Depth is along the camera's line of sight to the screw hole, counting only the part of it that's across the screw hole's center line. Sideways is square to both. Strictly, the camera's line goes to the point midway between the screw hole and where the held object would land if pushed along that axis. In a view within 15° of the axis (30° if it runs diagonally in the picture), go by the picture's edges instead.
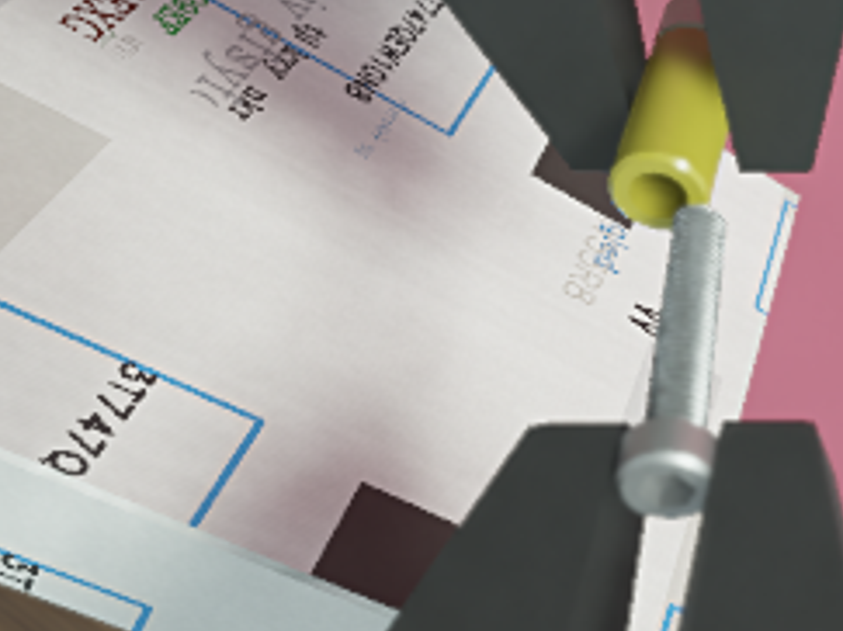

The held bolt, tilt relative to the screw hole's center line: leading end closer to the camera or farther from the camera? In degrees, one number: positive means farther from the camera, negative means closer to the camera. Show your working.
If it were straight, the held bolt would be seen about 41° from end-on
It's seen about 39° from end-on
Its rear end leans 41 - 39 = 2° closer to the camera, so its leading end points farther from the camera
Answer: 2
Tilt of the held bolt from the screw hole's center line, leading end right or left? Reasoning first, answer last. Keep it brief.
Leading end at [700, 224]
20 mm back along its center line: [676, 417]
If it were straight, that would be at [651, 419]
The difference has a component of 23.4 px right
At about 16.14 px/mm, that's 23.4 / 16.14 = 1.4 mm
Its rear end leans asin(1.4 / 20) = 4° that way, so its leading end points left
Answer: left
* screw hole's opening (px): [658, 196]
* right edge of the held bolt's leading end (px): [726, 230]
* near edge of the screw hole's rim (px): [664, 174]
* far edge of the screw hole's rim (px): [653, 217]
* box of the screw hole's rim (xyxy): [628, 172, 688, 218]
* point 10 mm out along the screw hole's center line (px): [633, 285]
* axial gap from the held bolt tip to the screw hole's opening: 1.2 mm
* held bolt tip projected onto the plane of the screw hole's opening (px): [702, 213]
